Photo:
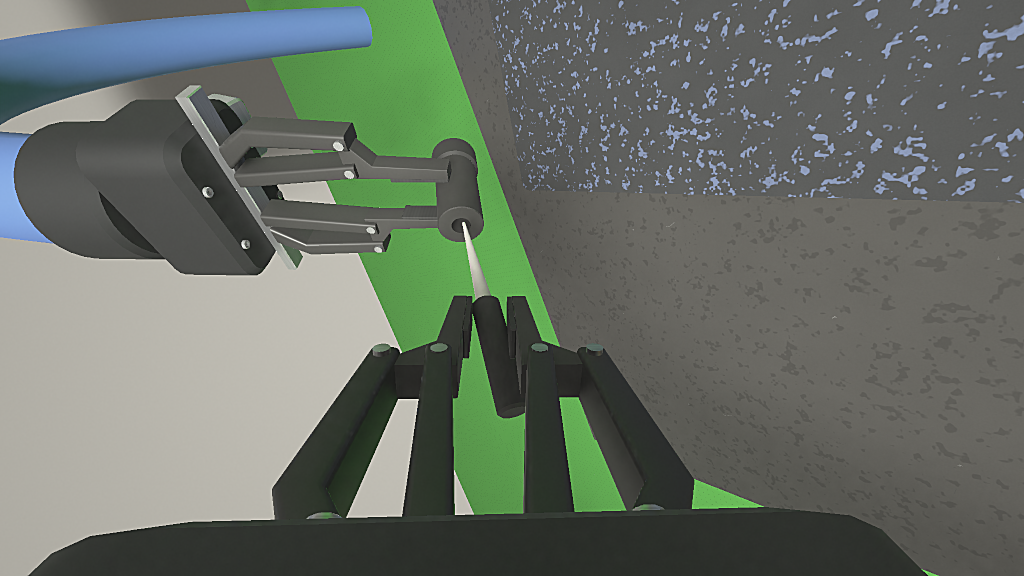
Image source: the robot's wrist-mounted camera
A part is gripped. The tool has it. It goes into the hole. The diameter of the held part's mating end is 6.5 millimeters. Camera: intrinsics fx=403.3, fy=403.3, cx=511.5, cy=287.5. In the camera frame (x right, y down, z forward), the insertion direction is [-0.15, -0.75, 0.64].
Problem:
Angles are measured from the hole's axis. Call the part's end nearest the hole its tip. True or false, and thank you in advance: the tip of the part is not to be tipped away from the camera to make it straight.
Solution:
False
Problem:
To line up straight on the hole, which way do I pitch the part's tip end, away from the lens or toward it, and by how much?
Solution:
Away from the lens, 4°
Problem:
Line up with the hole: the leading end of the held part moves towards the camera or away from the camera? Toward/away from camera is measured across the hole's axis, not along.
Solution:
away
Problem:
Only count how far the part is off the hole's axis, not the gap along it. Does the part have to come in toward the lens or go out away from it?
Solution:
out
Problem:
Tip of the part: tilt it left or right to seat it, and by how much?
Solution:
Right by 6°
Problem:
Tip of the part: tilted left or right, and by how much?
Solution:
Left by 6°
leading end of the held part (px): (463, 223)
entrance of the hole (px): (461, 225)
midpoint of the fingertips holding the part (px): (489, 308)
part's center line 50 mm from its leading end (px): (488, 314)
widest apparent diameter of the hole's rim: 19 px
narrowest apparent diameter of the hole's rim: 15 px
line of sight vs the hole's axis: 41 degrees
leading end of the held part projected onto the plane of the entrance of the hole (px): (461, 206)
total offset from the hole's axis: 11.8 mm
